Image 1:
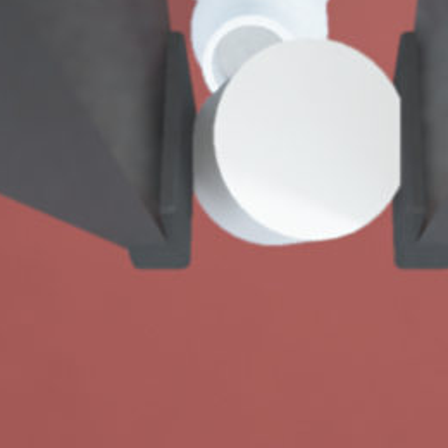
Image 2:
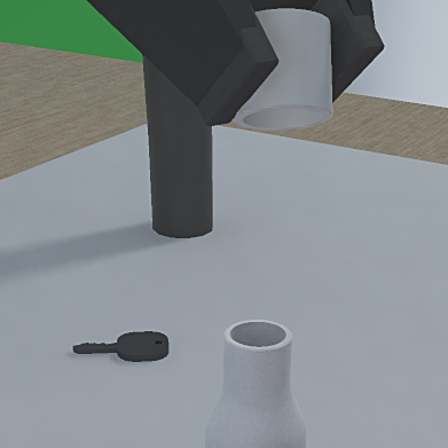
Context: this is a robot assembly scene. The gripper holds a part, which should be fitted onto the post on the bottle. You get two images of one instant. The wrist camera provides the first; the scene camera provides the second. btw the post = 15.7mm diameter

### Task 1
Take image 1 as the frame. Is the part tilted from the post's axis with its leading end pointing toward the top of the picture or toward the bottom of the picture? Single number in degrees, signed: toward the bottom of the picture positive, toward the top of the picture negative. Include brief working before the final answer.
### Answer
Leading end at (272, 158)
10 mm back along its center line: (293, 148)
If it were straight, that would be at (269, 185)
The difference has a component of 33.7 px toward the top of the picture
At about 8.7 px/mm, that's 33.7 / 8.7 = 3.9 mm
Its tail end leans asin(3.9 / 10) = 23° that way, so its leading end points toward the bottom of the picture
Answer: 23

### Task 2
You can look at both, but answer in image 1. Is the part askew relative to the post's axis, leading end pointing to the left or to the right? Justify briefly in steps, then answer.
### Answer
Leading end at (272, 158)
10 mm back along its center line: (293, 148)
If it were straight, that would be at (269, 185)
The difference has a component of 23.8 px to the right
At about 9.1 px/mm, that's 23.8 / 9.1 = 2.6 mm
Its tail end leans asin(2.6 / 10) = 15° that way, so its leading end points to the left
Answer: left
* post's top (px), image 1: (251, 65)
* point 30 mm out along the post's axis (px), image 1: (240, 114)
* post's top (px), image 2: (258, 334)
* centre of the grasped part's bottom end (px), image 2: (282, 118)
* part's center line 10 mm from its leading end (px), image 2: (281, 69)
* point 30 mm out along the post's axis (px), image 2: (261, 207)
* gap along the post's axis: 47.9 mm
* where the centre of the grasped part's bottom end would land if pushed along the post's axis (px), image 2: (275, 328)
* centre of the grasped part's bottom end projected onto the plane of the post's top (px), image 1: (282, 68)
